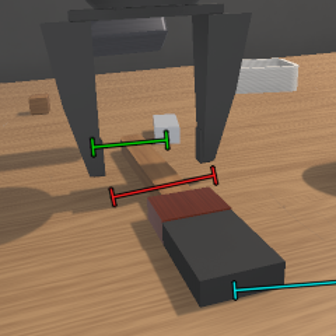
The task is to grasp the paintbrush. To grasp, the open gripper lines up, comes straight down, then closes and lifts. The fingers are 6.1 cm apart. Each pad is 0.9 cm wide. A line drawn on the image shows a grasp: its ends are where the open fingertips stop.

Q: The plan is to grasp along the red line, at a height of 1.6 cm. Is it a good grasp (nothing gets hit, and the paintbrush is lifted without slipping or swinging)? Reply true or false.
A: false
